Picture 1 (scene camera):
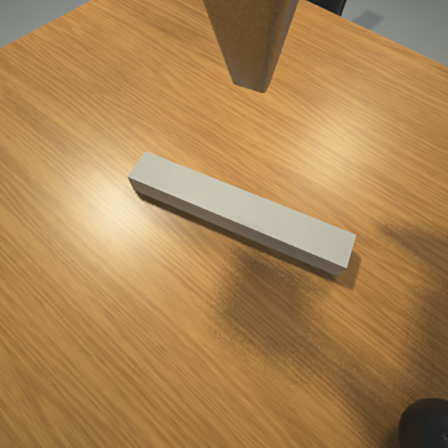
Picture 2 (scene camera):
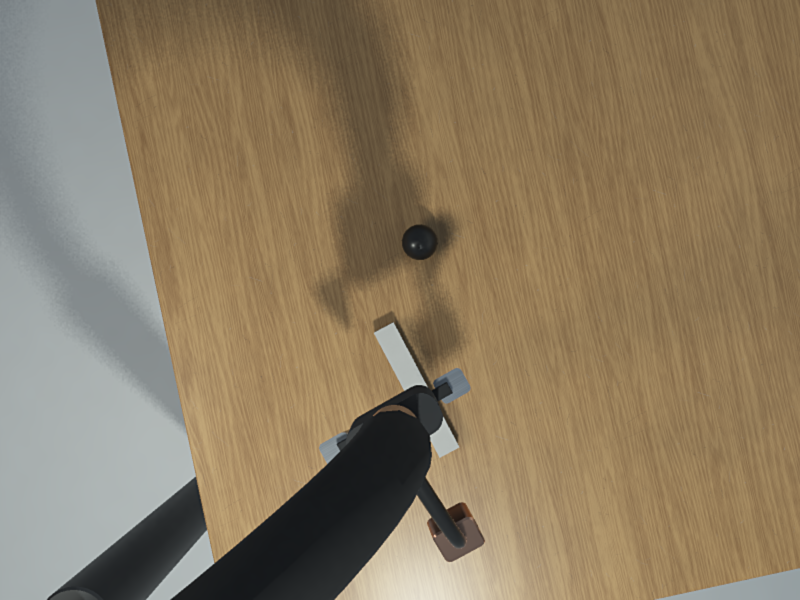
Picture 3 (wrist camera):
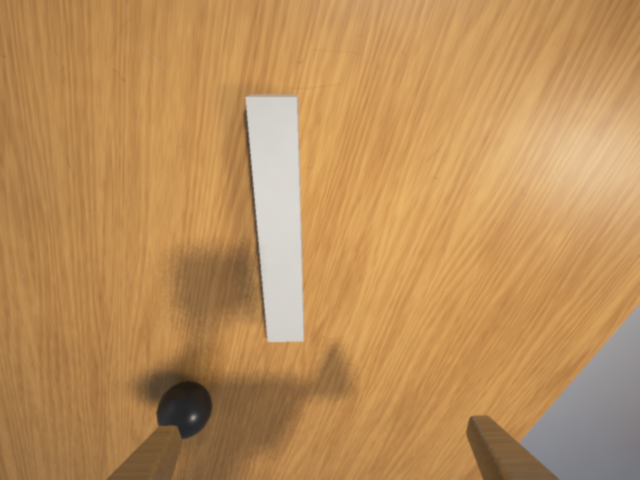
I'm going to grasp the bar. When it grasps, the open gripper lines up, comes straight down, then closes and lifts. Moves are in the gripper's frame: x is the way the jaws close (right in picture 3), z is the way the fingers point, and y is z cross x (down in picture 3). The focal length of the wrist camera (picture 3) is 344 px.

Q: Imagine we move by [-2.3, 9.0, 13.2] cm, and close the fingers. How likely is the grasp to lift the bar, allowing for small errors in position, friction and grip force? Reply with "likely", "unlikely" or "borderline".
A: unlikely
